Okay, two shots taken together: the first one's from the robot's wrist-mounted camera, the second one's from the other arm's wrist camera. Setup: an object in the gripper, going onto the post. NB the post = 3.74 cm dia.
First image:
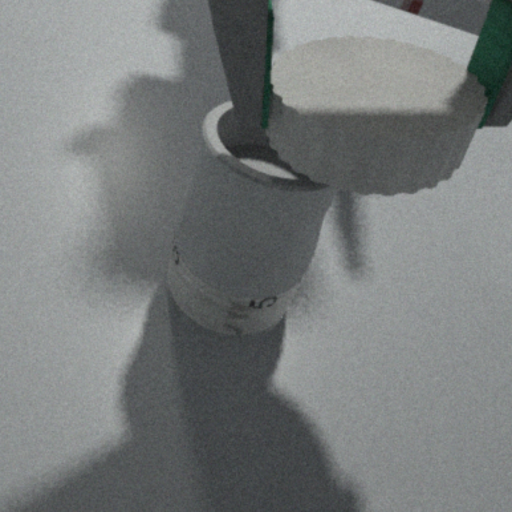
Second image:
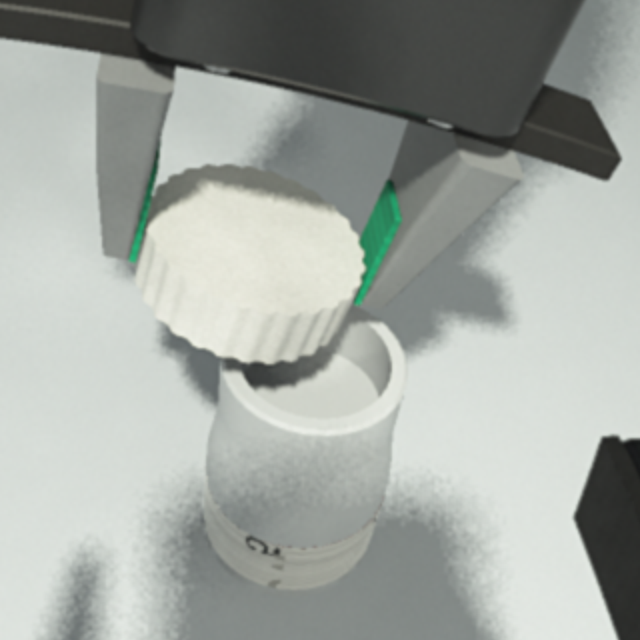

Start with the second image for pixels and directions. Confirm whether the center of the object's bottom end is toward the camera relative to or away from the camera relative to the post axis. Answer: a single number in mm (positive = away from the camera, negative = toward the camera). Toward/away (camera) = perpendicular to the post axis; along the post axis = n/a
+7.3
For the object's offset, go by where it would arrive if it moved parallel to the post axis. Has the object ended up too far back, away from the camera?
Yes
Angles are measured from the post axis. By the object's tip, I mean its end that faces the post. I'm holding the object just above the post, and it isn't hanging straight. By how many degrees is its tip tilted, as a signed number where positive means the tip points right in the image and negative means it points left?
-12°
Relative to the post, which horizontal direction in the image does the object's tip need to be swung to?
Right
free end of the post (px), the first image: [277, 137]
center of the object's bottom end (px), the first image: [361, 131]
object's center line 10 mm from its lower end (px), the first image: [370, 90]
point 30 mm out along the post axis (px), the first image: [318, 16]
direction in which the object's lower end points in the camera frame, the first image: [0.00, 0.74, 0.67]
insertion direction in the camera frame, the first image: [-0.21, 0.73, 0.65]
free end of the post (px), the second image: [315, 357]
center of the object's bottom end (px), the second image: [240, 281]
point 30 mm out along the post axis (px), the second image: [333, 241]
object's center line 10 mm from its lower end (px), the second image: [254, 243]
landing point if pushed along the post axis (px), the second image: [238, 322]
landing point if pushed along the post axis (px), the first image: [342, 170]
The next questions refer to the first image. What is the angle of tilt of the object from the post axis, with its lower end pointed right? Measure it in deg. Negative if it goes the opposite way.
+12
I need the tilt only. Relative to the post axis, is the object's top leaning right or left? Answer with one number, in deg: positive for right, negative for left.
-12
